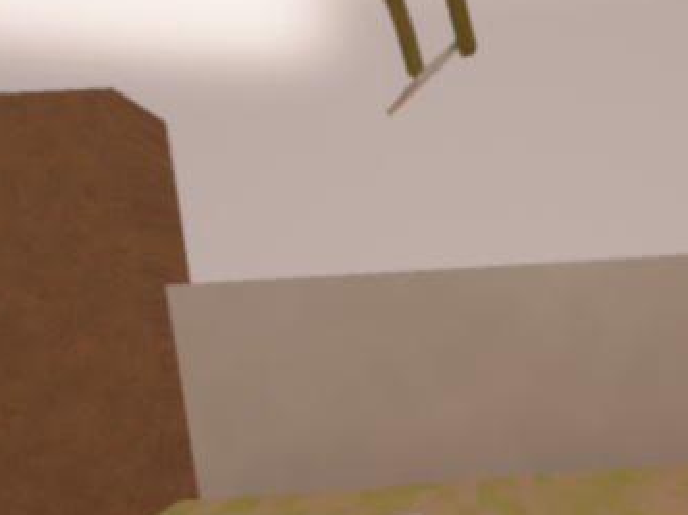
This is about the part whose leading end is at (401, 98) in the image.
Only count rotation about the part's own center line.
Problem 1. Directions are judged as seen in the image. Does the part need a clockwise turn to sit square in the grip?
Yes
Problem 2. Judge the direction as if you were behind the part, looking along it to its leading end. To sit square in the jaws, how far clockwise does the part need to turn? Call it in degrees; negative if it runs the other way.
-15.2
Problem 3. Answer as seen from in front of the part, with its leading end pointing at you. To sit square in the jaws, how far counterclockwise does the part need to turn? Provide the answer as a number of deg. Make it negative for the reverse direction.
-15.2
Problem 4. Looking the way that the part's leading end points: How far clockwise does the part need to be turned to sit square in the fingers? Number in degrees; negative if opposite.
-15.2
